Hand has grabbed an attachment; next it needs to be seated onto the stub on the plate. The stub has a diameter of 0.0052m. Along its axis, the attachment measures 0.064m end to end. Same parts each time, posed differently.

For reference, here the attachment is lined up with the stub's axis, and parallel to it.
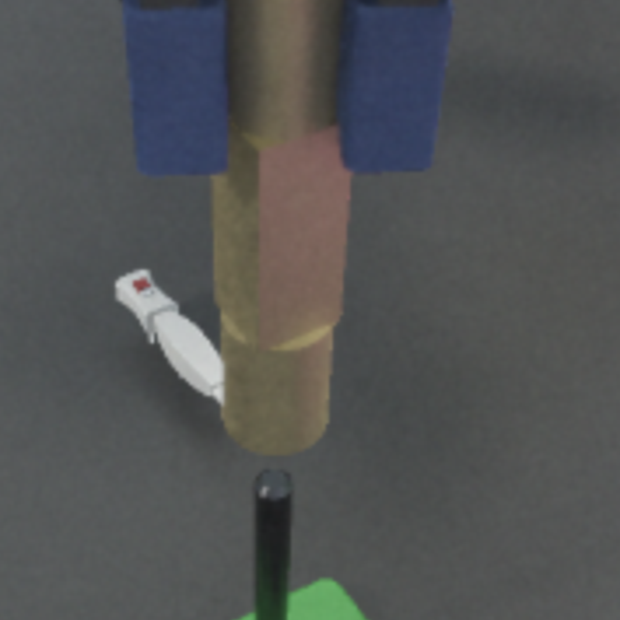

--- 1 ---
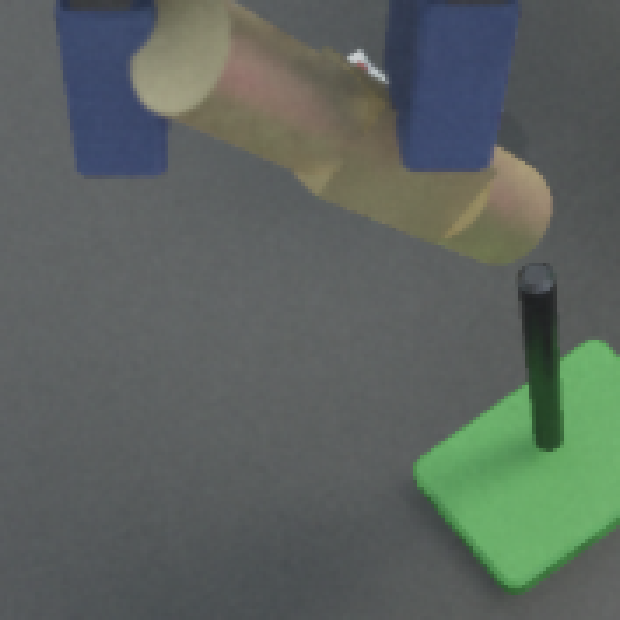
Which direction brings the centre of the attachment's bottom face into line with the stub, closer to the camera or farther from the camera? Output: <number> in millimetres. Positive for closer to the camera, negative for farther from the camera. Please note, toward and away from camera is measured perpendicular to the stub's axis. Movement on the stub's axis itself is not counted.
-0.9
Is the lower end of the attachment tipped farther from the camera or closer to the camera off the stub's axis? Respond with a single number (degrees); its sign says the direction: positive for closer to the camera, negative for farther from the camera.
-22
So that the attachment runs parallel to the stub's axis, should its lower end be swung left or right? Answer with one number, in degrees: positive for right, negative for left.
-21
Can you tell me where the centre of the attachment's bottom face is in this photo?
(503, 213)
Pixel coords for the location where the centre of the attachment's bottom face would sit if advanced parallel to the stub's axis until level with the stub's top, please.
(511, 282)

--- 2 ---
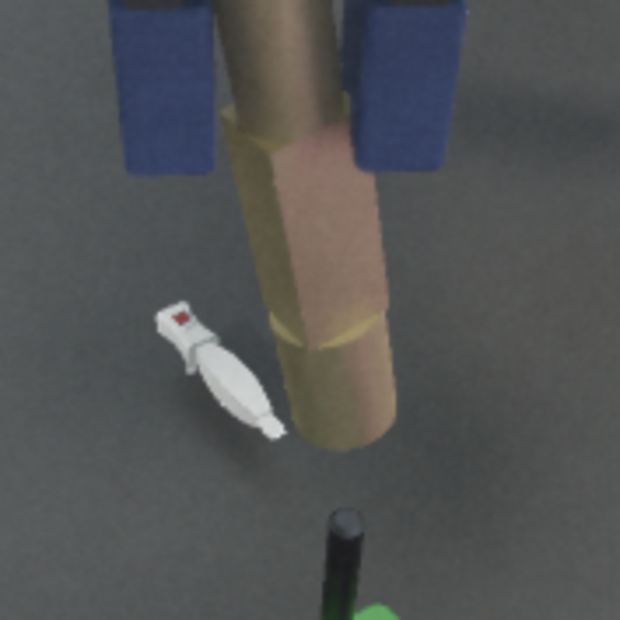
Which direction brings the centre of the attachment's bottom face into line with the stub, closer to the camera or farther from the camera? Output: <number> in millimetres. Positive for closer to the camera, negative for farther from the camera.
0.1
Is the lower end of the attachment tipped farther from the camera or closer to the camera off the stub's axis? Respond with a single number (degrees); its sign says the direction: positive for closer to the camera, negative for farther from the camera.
-2
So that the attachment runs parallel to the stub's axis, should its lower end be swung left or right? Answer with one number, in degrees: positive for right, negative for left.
-10
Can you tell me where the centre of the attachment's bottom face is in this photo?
(344, 412)
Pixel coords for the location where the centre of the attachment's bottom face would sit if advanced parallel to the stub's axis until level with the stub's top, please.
(335, 517)

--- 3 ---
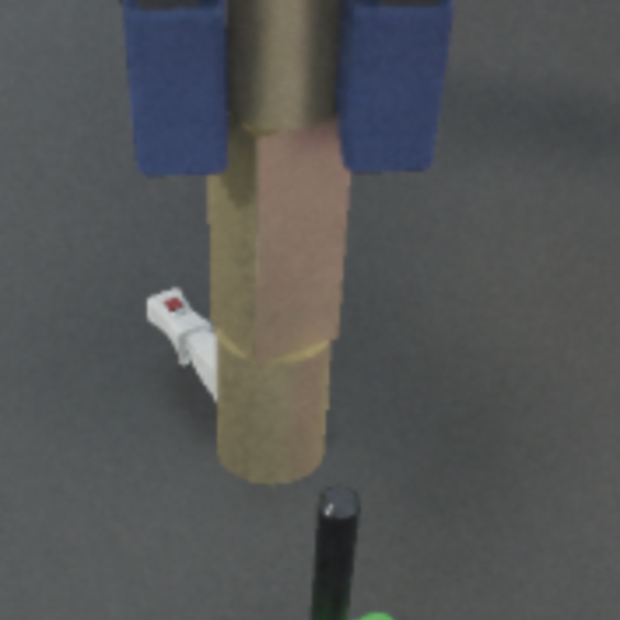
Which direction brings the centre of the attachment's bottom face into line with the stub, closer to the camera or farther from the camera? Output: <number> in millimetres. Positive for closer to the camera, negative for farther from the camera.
3.9
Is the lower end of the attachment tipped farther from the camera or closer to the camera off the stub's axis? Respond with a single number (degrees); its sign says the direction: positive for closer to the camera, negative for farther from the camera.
6
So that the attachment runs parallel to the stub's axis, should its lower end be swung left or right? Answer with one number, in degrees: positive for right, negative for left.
0
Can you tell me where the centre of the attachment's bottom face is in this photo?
(270, 450)
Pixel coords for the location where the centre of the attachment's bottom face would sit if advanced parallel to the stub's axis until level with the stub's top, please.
(269, 469)
